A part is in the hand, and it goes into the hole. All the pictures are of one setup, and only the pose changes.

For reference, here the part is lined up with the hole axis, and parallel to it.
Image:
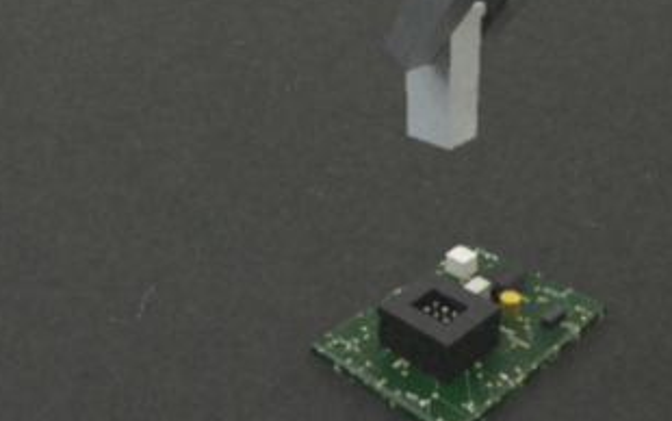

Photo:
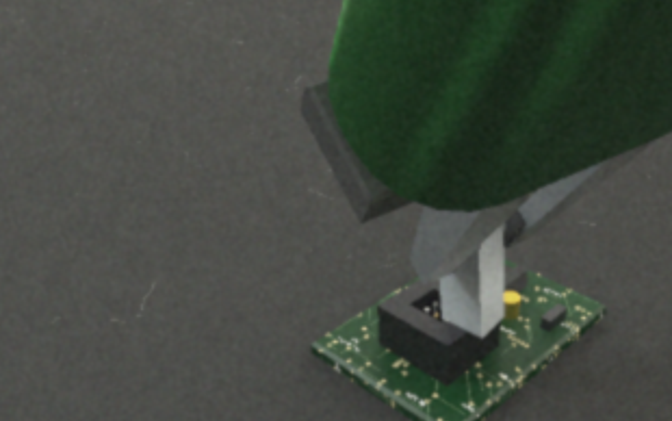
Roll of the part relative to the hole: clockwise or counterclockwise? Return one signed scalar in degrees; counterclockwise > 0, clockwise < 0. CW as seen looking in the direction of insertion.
2

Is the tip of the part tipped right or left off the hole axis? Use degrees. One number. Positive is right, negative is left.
4

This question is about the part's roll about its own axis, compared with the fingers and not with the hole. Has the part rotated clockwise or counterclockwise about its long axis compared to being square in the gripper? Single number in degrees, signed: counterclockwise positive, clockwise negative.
18

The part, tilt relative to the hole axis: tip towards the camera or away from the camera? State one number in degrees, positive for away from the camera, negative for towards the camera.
4

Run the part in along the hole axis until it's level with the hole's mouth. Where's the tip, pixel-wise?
x=473, y=320

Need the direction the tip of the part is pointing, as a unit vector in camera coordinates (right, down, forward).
[0.09, 0.81, 0.59]

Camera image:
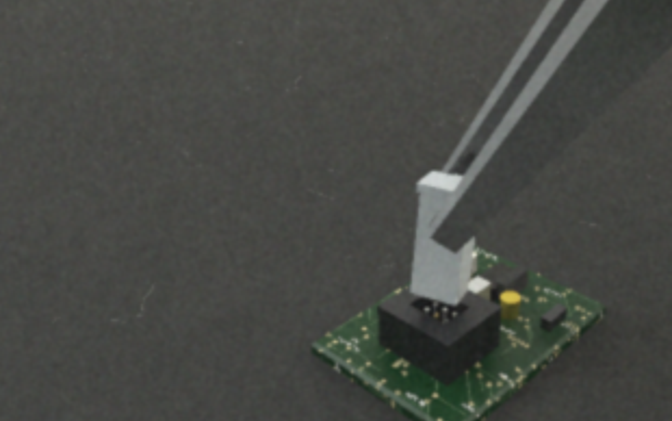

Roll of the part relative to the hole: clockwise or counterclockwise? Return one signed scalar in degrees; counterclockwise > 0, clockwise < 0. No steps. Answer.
20

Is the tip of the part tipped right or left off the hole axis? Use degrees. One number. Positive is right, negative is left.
-5

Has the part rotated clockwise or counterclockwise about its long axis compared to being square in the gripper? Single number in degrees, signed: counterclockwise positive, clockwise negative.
-18

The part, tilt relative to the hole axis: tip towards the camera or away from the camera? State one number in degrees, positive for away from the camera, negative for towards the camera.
-7

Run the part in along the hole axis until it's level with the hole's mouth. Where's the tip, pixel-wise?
x=439, y=305

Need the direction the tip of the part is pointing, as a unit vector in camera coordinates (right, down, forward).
[-0.08, 0.90, 0.42]

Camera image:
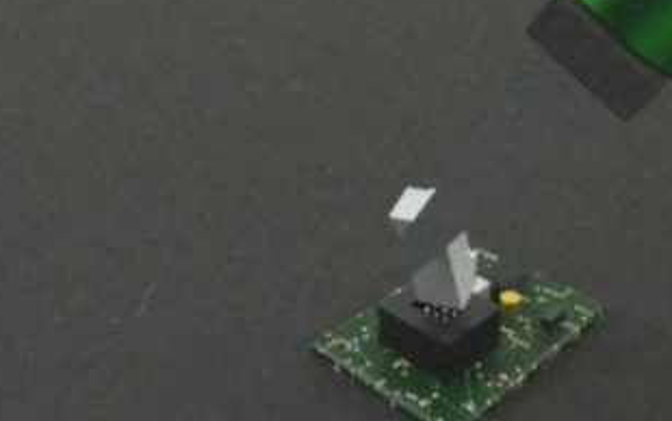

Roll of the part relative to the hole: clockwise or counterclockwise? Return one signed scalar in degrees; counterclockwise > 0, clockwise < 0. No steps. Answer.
16

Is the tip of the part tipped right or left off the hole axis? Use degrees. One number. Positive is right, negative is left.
11

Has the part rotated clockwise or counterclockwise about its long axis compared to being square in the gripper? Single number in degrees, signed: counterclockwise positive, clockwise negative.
-1

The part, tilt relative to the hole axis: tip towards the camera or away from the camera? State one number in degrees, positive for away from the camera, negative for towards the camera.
13

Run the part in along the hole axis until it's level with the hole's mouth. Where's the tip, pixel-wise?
x=447, y=307

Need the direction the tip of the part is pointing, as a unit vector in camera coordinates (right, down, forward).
[0.21, 0.70, 0.68]

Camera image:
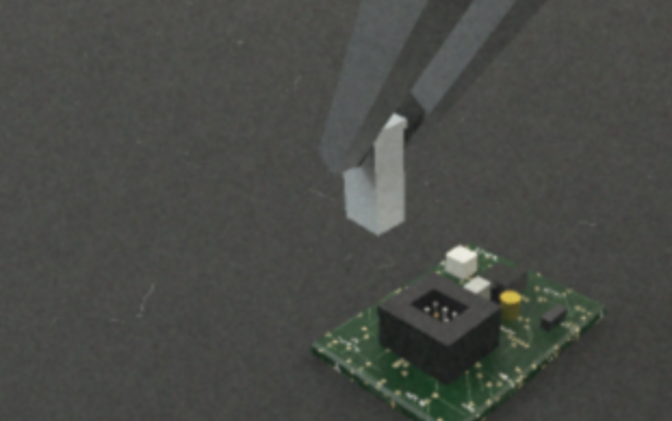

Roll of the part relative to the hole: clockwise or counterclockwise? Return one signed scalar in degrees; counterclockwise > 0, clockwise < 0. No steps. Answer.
-3

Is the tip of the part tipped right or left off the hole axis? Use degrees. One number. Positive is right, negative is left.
0

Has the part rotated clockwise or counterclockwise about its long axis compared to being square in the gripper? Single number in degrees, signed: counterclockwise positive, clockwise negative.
0

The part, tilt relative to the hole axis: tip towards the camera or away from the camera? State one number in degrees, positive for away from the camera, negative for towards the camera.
3

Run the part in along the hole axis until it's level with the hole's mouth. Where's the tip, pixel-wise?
x=377, y=272

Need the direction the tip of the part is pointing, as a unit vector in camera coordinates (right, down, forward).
[0.02, 0.81, 0.58]

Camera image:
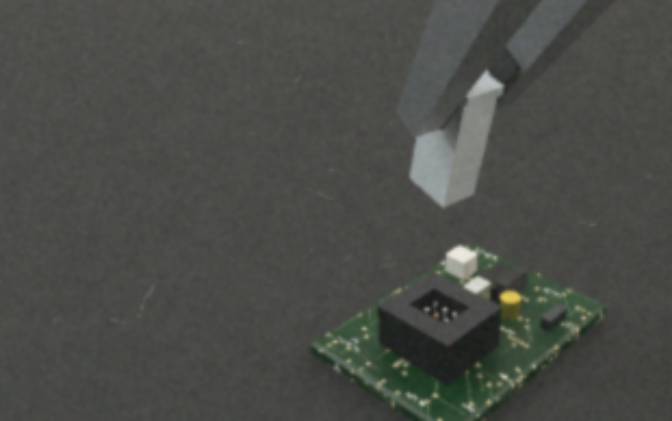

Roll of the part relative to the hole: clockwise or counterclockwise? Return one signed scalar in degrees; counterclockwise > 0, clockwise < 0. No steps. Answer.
-8

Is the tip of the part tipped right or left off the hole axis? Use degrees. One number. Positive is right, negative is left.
-9

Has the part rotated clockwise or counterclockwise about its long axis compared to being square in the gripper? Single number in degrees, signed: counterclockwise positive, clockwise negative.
0

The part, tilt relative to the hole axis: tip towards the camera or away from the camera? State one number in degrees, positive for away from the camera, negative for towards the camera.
10

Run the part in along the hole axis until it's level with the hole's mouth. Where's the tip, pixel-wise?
x=439, y=305

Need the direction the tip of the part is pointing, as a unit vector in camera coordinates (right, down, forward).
[-0.13, 0.73, 0.67]

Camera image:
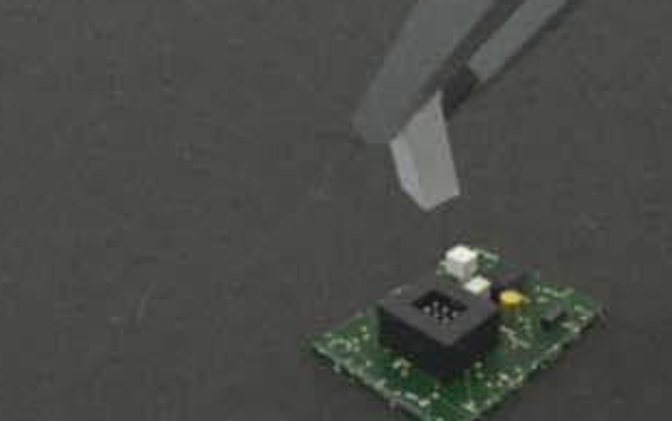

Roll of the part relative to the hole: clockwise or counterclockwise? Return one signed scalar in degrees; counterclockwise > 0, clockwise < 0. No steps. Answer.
-19

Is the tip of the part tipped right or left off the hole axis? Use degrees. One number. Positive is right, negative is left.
11

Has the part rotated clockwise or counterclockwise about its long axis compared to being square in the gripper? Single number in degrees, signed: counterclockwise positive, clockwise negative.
-26

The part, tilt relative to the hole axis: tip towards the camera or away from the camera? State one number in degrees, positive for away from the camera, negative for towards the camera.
11

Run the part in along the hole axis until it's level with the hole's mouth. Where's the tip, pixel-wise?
x=429, y=291

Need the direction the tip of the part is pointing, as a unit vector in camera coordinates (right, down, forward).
[0.21, 0.72, 0.66]

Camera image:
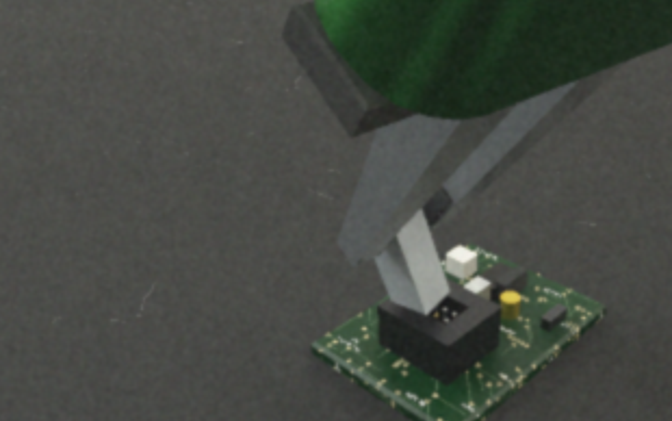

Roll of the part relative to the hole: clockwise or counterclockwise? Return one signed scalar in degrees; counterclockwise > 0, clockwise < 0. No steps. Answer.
1

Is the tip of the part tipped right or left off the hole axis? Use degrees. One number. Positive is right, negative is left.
16

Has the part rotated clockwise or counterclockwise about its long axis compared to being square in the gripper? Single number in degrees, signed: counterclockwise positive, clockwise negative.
5

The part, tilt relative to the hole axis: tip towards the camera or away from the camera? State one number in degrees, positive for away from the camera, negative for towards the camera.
4

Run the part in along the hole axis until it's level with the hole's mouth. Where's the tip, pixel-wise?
x=420, y=307

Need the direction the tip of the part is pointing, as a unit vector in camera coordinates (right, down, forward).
[0.29, 0.78, 0.56]
